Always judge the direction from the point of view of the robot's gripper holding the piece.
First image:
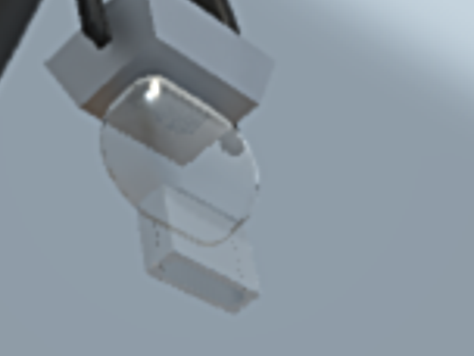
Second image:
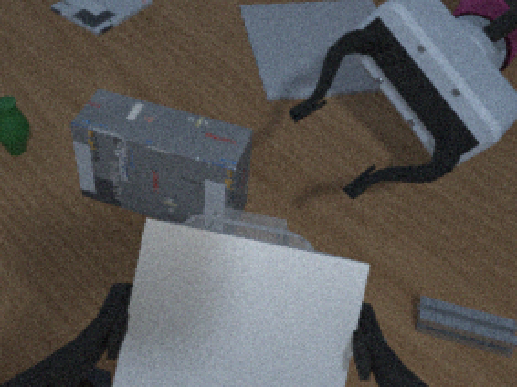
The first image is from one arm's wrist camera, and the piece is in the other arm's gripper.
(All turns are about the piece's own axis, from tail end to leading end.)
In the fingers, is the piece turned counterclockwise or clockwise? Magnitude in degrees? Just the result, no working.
clockwise, 7.3°
